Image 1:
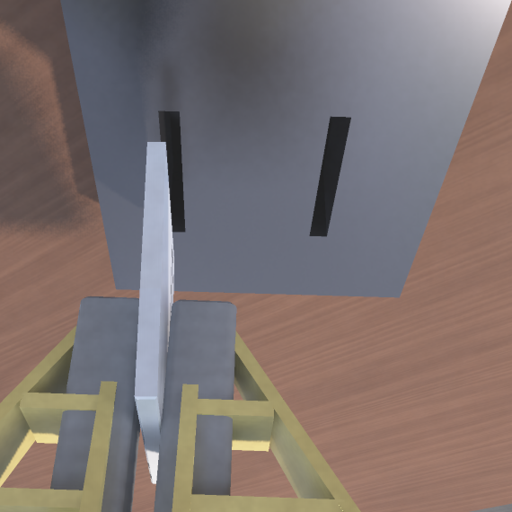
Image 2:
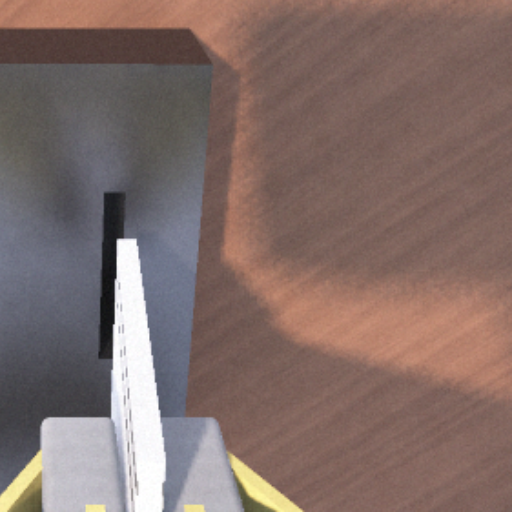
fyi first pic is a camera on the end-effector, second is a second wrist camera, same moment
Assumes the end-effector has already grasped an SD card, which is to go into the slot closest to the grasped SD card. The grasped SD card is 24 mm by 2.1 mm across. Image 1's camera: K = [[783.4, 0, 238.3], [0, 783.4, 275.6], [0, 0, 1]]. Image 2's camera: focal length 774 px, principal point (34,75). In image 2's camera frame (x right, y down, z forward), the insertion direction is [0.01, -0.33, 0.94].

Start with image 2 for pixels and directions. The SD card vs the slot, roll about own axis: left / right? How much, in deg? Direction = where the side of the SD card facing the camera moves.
0 degrees
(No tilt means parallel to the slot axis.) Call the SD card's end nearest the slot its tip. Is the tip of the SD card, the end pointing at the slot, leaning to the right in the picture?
Yes
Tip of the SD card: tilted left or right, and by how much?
Right by 2°
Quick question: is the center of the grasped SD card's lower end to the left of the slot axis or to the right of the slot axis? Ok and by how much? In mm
Right, 0.5 mm
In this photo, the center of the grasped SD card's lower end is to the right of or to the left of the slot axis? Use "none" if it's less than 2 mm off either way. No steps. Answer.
none
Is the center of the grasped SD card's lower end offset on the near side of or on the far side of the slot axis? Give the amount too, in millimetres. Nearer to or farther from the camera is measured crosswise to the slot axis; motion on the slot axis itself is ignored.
Far side, 2.3 mm
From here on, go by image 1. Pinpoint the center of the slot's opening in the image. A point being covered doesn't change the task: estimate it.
(173,177)
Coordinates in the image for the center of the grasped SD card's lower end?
(162,206)
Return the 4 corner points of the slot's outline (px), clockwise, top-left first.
(158,110), (179,111), (185,232), (167,231)
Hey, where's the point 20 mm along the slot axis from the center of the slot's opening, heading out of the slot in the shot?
(162,304)
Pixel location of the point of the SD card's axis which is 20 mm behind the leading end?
(157,345)
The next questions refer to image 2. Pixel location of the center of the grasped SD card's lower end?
(122,327)
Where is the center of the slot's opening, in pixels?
(111,278)
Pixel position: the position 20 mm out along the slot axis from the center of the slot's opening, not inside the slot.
(127,392)
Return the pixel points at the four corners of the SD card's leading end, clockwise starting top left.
(117,238), (136,239), (127,408), (110,407)
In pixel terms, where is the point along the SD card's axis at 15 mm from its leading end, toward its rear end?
(131,421)
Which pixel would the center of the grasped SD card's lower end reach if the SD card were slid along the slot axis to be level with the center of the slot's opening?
(117,293)
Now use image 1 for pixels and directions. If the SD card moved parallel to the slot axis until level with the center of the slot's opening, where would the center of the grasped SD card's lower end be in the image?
(165,166)
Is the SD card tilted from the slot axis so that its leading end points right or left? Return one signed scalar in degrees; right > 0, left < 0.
-2
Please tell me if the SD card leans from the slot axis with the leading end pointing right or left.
Left
